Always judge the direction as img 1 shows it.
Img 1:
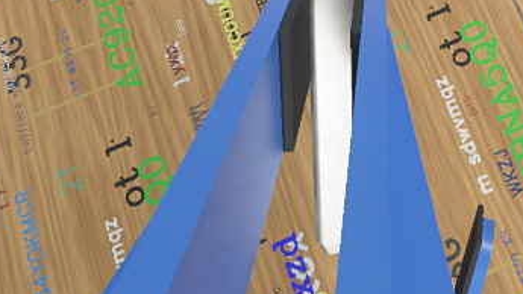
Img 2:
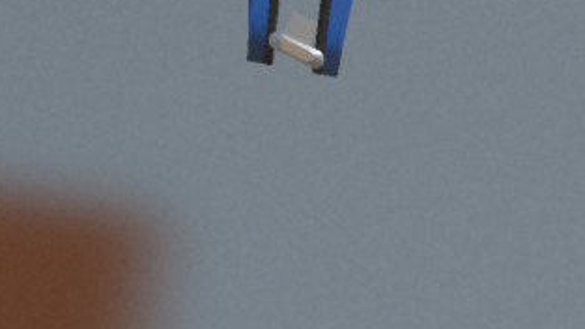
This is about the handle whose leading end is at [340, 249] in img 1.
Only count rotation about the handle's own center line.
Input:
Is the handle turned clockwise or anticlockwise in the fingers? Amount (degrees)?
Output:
Anticlockwise, 15°
